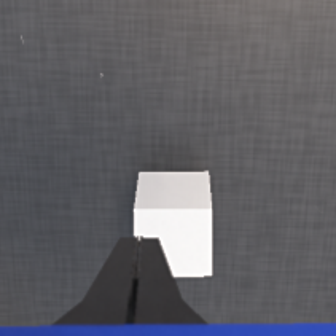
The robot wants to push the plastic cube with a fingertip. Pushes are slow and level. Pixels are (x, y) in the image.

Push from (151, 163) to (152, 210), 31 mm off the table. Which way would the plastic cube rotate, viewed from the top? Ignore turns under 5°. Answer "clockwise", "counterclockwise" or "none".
counterclockwise

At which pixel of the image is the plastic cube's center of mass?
(173, 221)
